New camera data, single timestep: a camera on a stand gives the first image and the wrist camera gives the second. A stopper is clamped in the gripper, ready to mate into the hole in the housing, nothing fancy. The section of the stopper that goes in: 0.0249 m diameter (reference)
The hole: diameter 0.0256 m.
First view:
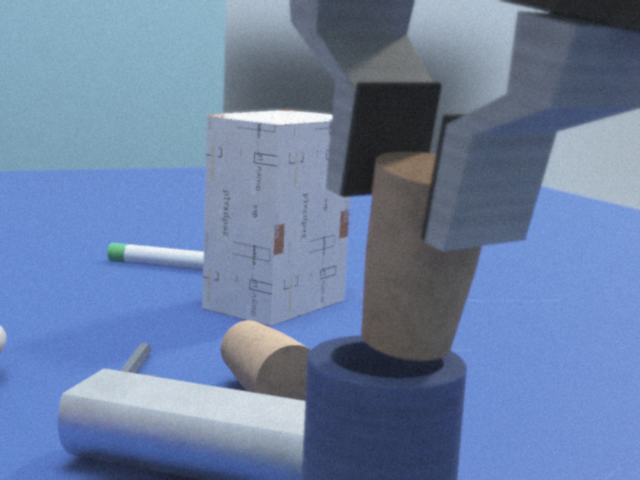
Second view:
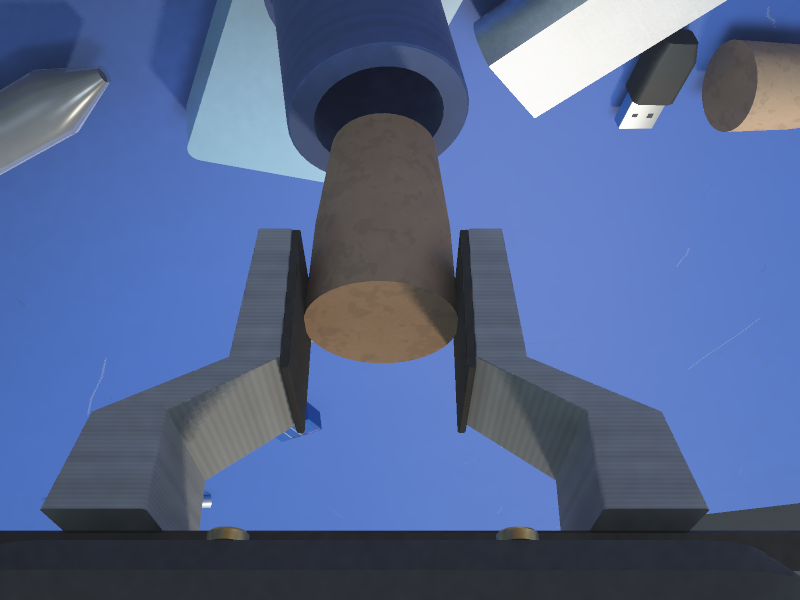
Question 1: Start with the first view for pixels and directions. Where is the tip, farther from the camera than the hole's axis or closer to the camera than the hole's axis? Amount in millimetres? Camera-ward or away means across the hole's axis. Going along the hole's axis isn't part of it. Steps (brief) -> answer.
The first view: tip at [406, 339], hole at [386, 358]
The second view: tip at [383, 152], hole at [379, 118]
Let g be the gap along the axis, d the offset away from the first view's camera, and s the offset to the right in the first view
s ≈ 4.0 mm
In the first view it looks 4.7 mm out along the axis: 0.95 g + 0.32 d = 4.7
In the second view it looks -0.5 mm across the axis (right is positive): 0.66 d - 0.76 s = -0.5
Solving: g = 3.7 mm, d = 3.8 mm
=> farther, 3.8 mm
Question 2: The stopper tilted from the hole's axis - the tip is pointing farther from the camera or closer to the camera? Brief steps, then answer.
Tip at [406, 339]
20 mm back along its center line: [421, 257]
If it were straight, that would be at [412, 253]
The difference has a component of 2.4 px closer to the camera
At about 0.97 px/mm, that's 2.4 / 0.97 = 2.5 mm
Its tail end leans asin(2.5 / 20) = 7° that way, so its tip points farther from the camera
=> farther
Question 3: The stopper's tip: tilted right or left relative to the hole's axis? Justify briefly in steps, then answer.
Tip at [406, 339]
20 mm back along its center line: [421, 257]
If it were straight, that would be at [412, 253]
The difference has a component of 8.9 px right
At about 4.52 px/mm, that's 8.9 / 4.52 = 2.0 mm
Its tail end leans asin(2.0 / 20) = 6° that way, so its tip points left
=> left
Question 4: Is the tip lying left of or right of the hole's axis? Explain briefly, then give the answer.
Tip at [406, 339], hole at [386, 358]
Gap along the axis ≈ 3.7 mm
Pushed straight in, it lands at [405, 354]
Its miss has a component of 17.7 px right
Scale that way ≈ 4.43 px/mm
Offset = 17.7 / 4.43 = 4.0 mm
=> right
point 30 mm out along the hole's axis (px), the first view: [395, 227]
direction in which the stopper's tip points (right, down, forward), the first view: [-0.14, 0.93, 0.33]
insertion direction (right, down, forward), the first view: [-0.05, 0.98, 0.21]
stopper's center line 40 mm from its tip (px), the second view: [381, 323]
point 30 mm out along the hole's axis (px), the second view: [404, 239]
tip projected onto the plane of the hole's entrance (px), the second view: [381, 139]
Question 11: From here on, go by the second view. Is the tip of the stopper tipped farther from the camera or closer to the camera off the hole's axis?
farther
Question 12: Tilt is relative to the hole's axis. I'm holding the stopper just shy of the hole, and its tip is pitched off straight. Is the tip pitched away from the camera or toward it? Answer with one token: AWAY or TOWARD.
AWAY
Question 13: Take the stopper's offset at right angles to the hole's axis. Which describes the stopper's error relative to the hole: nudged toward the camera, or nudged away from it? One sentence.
It's nudged away from the camera.
